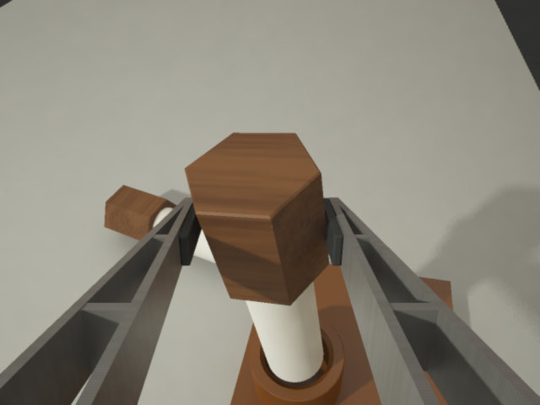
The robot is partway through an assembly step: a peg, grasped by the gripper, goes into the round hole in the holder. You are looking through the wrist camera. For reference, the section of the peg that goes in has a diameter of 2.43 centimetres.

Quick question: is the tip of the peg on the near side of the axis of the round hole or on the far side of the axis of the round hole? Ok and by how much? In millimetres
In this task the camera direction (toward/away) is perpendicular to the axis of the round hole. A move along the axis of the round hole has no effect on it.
3.3 mm to the near side

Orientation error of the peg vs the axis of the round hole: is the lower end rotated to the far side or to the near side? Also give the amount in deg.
0°

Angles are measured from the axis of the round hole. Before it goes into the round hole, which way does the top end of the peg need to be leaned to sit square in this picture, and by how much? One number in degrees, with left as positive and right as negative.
-5°

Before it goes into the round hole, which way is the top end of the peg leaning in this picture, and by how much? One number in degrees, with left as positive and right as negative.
5°
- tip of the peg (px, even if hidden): (295, 355)
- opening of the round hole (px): (296, 352)
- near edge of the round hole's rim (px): (297, 384)
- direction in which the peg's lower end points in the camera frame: [0.16, 0.69, 0.70]
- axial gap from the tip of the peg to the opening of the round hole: 3.5 mm
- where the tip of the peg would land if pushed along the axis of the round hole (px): (295, 359)
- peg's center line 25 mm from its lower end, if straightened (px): (294, 326)
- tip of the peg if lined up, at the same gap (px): (296, 348)
